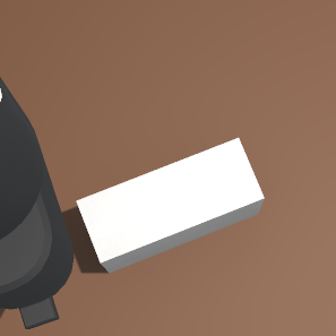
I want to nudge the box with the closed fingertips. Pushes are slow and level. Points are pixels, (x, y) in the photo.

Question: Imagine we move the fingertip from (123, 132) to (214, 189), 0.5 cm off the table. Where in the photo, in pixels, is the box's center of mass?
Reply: (171, 207)

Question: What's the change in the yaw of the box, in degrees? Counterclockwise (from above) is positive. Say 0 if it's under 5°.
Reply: -26
